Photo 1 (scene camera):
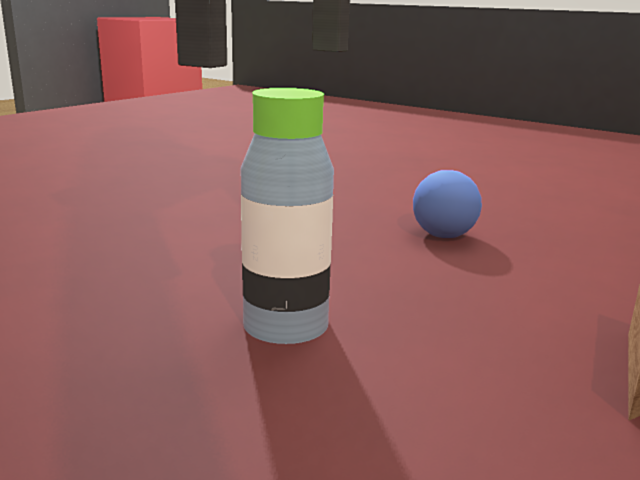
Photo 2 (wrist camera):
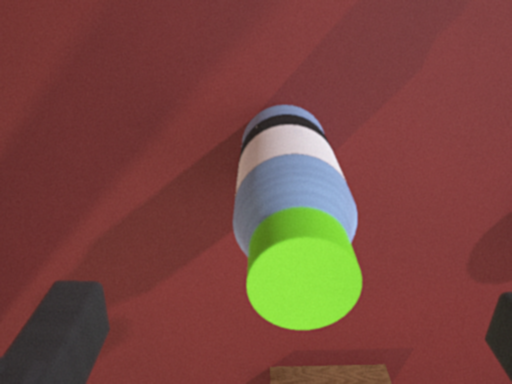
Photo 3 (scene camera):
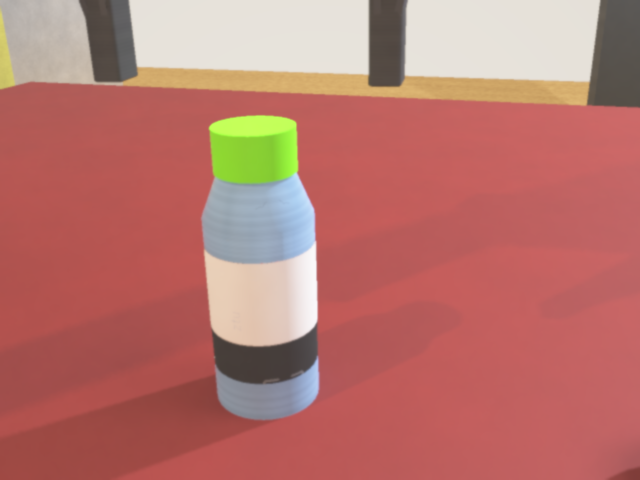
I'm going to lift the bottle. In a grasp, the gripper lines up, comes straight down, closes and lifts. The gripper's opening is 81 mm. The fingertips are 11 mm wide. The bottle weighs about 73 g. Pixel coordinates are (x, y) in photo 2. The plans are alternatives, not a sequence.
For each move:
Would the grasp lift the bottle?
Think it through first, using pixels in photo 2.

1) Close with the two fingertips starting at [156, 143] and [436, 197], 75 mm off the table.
Way in: clear.
The fingers overlap it by 26 mm from their tips.
They meet a corner or a slope.
That's too steep for friction to hold.
Answer: No

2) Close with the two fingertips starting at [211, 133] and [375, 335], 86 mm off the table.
Way in: clear.
The fingers overlap it by 16 mm from their tips.
Width at the pads: 27 mm
Once gripped, the pads press on it head-on.
Weight: about 73 g
Center of mass: [289, 188], 2 mm horizontally from the middle of where it's gripped
The pads can hold that.
Answer: Yes
